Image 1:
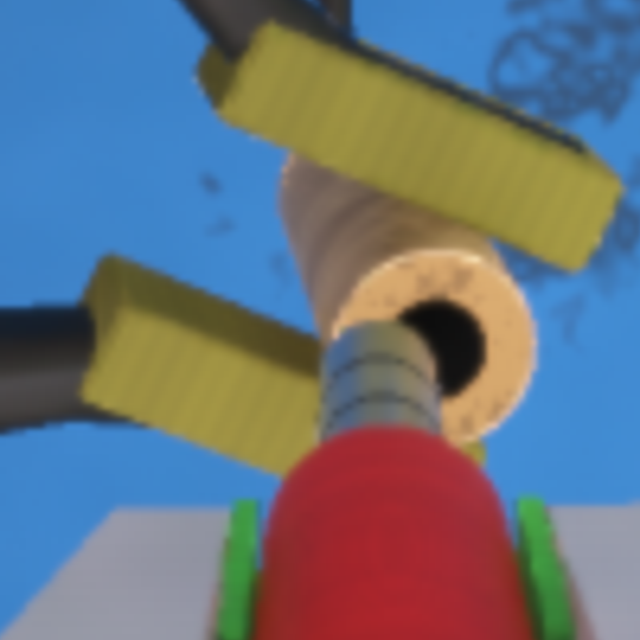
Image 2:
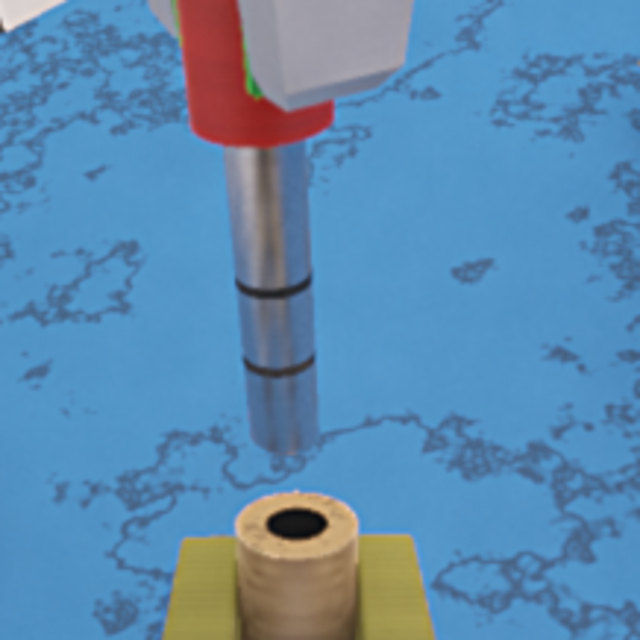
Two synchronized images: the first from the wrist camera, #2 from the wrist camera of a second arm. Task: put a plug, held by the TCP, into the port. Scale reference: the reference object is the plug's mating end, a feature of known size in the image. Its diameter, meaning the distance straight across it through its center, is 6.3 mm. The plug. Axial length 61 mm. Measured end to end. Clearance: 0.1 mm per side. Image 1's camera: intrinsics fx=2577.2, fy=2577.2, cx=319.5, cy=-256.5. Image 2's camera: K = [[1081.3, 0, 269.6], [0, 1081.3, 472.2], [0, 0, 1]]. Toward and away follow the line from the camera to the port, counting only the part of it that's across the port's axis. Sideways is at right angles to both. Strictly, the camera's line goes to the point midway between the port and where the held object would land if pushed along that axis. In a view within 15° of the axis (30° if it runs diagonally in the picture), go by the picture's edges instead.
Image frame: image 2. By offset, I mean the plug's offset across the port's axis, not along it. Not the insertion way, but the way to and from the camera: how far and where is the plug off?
6.4 mm too close to the camera

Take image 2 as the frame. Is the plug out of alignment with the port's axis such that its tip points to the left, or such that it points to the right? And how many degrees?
right, 2.3°

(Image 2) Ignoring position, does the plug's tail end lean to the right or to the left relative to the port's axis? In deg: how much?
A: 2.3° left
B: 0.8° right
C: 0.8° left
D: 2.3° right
A

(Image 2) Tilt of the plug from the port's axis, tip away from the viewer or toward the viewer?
away

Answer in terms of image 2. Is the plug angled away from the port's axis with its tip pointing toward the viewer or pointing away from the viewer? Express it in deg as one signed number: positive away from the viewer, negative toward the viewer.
9.0

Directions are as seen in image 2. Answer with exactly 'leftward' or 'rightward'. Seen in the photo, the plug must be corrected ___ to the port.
rightward

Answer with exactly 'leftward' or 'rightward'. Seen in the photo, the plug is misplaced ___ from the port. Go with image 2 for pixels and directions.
leftward
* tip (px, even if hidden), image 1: (377, 372)
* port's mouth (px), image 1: (434, 350)
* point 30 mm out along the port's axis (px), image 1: (530, 561)
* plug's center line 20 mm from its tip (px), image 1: (383, 479)
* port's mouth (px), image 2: (296, 524)
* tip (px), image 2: (285, 440)
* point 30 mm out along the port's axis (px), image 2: (293, 240)
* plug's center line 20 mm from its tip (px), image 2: (271, 241)
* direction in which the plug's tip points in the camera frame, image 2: [0.06, 0.78, 0.63]
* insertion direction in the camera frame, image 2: [0.02, 0.87, 0.50]
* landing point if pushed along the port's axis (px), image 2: (287, 559)
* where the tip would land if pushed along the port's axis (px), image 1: (347, 294)

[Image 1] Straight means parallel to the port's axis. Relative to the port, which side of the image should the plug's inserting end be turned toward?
Left
